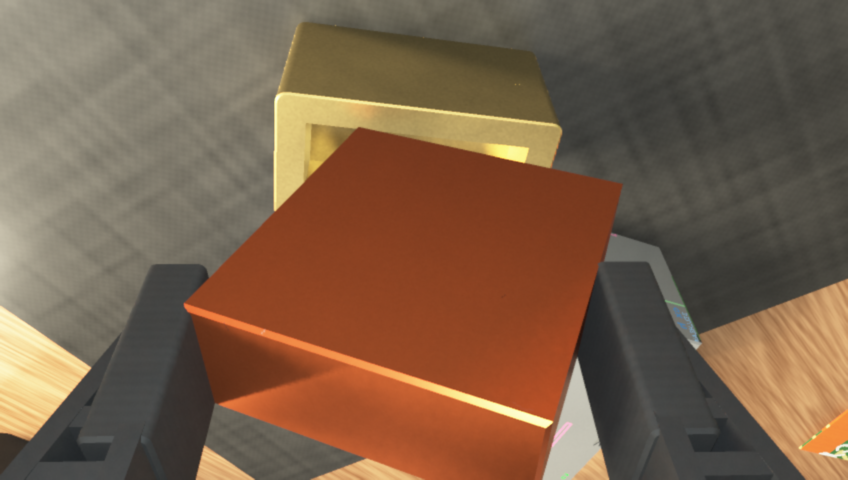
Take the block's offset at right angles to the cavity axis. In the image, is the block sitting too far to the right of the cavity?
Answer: Yes
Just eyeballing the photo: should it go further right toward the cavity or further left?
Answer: It should go further left.
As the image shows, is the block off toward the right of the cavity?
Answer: Yes
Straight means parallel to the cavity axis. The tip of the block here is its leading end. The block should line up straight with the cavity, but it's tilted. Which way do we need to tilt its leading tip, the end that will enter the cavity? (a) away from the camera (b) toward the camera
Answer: b
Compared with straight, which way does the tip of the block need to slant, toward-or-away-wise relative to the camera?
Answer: Toward the camera
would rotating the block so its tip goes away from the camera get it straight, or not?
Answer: no
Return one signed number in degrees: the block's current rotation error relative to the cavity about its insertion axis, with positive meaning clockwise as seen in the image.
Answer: -7
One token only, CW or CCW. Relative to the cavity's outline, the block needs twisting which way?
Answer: CW
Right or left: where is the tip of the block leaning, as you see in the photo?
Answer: right
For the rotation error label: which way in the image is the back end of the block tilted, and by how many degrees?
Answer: Left, 23°
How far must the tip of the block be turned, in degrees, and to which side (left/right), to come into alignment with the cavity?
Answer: 23 degrees, left
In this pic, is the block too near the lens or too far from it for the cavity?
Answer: Too near
